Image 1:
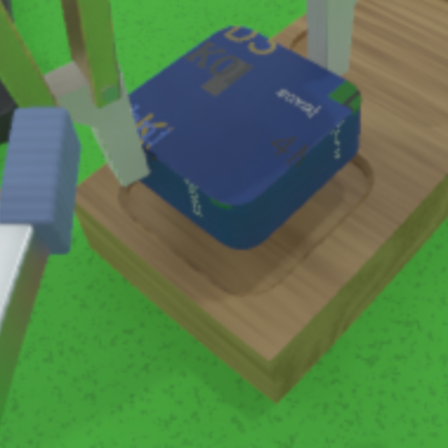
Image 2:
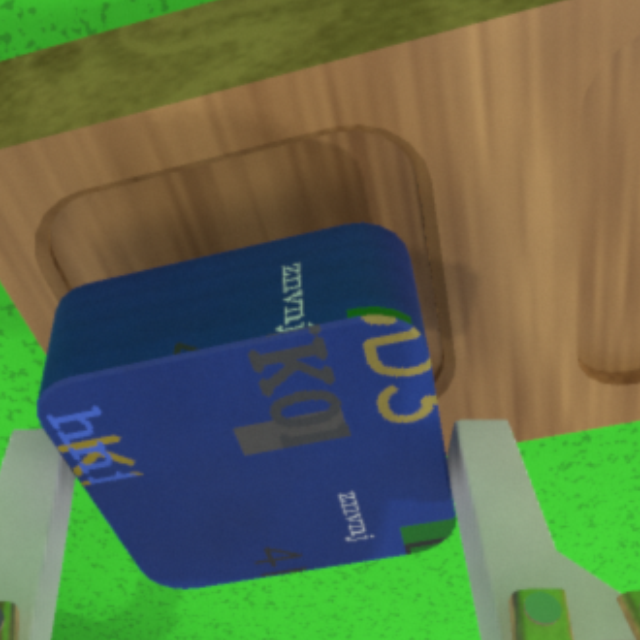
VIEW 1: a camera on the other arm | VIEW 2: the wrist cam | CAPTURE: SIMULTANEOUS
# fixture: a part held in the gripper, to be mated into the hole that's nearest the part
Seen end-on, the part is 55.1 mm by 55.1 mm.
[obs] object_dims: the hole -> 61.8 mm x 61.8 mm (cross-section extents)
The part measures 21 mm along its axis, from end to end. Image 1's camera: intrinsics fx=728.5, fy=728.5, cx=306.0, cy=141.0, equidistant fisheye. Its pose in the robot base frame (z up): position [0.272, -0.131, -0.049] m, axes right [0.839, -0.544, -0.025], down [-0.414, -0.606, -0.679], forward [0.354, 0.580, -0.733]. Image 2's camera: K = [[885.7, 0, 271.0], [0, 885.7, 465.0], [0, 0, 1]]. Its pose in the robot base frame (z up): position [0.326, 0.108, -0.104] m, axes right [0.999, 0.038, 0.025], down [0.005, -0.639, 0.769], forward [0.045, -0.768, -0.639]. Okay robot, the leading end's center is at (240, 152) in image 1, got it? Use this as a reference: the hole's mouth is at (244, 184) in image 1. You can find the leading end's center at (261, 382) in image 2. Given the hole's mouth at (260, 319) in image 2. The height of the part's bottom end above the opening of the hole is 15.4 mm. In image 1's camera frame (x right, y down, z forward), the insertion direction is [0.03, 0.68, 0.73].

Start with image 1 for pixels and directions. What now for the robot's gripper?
It's lined up and straight, so push it straight in.
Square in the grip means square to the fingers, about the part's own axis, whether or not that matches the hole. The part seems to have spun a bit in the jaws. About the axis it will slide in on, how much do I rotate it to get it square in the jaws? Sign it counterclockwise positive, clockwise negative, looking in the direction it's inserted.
-14°
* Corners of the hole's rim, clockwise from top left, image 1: (109, 194), (242, 90), (382, 173), (249, 304)
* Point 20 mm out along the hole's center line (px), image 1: (239, 141)
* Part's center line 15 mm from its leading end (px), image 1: (236, 117)
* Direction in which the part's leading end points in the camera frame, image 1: [0.03, 0.68, 0.73]
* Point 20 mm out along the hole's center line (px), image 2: (262, 400)
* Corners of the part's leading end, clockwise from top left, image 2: (42, 294), (398, 212), (440, 454), (164, 503)
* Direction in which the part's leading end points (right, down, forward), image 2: [-0.02, -0.77, 0.64]
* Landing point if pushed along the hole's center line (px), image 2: (260, 321)
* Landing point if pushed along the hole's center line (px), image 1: (245, 185)
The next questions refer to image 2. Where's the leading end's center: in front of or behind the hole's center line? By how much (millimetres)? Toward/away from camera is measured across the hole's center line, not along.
0.4 mm behind
